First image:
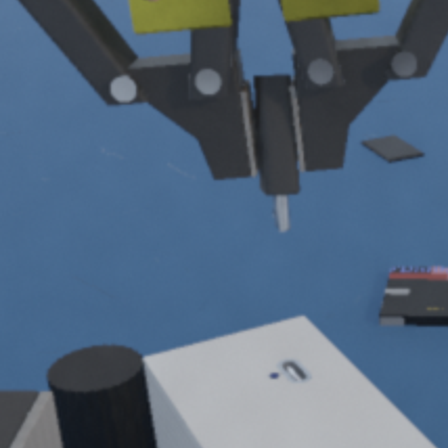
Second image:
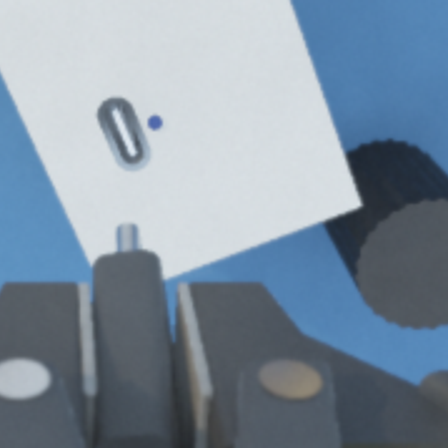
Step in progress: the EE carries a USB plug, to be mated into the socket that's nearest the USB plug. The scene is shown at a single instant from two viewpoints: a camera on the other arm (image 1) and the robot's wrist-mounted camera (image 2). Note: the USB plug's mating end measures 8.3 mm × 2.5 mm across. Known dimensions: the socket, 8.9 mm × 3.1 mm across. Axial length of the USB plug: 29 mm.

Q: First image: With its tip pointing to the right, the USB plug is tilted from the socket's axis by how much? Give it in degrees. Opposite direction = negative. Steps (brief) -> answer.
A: Tip at [282, 228]
20 mm back along its center line: [275, 124]
If it were straight, that would be at [273, 129]
The difference has a component of 2.1 px to the right
At about 5.34 px/mm, that's 2.1 / 5.34 = 0.4 mm
Its tail end leans asin(0.4 / 20) = 1° that way, so its tip points to the left
So: -1

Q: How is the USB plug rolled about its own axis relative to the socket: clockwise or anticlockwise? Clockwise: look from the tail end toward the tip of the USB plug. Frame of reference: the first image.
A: Clockwise

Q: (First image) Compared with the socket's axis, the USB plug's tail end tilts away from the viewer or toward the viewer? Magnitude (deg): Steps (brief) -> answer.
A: If it were straight, the USB plug would be seen about 67° from end-on
It's seen about 82° from end-on
Its tail end leans 82 - 67 = 15° away from the viewer, so its tip points toward the viewer
So: 15 deg away

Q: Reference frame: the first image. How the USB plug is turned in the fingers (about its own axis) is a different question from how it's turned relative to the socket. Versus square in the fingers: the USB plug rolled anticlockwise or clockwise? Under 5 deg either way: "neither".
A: Anticlockwise

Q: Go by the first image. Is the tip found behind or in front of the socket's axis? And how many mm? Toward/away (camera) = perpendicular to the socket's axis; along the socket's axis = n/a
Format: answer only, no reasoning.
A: 2.7 mm behind

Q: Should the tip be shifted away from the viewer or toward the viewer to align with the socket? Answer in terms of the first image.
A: Toward
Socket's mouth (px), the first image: [294, 371]
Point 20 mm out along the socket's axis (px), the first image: [286, 283]
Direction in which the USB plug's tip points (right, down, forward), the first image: [0.04, 0.97, 0.22]
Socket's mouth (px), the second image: [124, 134]
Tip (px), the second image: [131, 251]
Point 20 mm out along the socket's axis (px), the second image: [129, 190]
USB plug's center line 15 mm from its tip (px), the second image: [135, 356]
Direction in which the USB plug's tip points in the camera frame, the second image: [0.04, -0.61, 0.79]
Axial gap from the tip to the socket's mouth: 30.6 mm
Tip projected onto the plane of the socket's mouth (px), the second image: [123, 154]
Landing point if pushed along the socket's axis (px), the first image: [294, 364]
